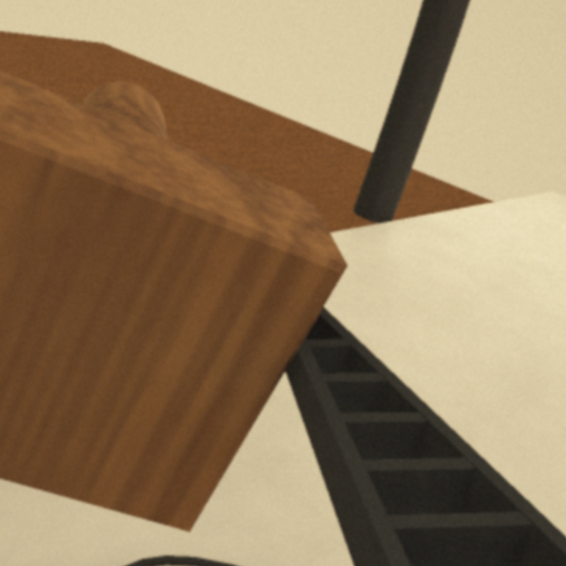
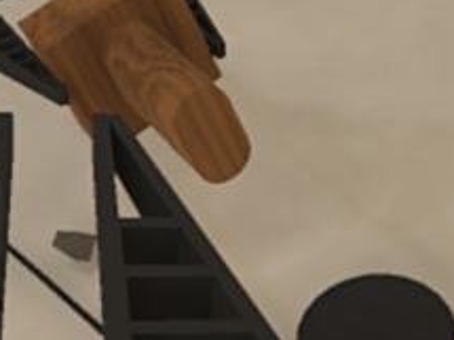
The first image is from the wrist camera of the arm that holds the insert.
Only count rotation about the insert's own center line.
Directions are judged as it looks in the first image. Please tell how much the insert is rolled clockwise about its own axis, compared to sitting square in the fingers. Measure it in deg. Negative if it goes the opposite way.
21
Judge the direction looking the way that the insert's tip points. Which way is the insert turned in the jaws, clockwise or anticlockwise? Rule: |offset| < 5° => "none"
clockwise
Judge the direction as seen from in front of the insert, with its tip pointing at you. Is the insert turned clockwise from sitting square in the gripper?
no
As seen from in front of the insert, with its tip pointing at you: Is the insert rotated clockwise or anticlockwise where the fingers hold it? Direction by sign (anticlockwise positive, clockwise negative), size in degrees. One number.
21
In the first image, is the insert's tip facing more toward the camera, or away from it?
away
